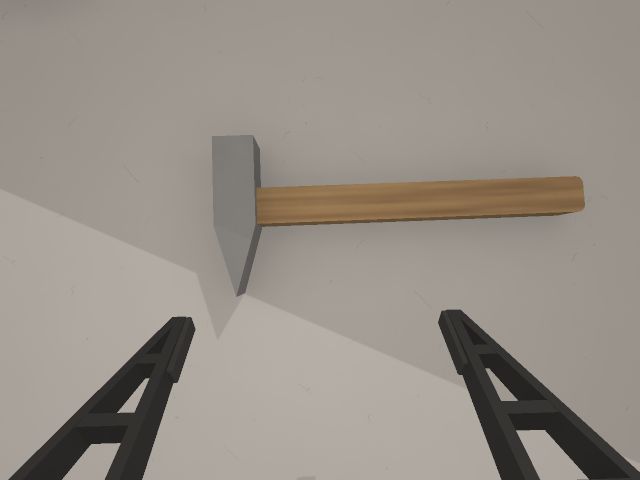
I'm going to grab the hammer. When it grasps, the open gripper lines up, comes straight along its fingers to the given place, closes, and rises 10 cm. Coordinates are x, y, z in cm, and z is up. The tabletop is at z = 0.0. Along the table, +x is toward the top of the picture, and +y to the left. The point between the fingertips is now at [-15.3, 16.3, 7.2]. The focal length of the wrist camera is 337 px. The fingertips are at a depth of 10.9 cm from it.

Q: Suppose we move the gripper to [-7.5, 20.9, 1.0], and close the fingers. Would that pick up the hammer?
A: Yes.

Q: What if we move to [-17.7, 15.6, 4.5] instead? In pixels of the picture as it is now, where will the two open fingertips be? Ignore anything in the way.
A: [232, 368] and [430, 363]

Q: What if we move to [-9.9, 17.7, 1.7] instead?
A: [208, 191] and [367, 187]

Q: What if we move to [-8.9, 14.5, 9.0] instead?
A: [237, 100] and [516, 95]
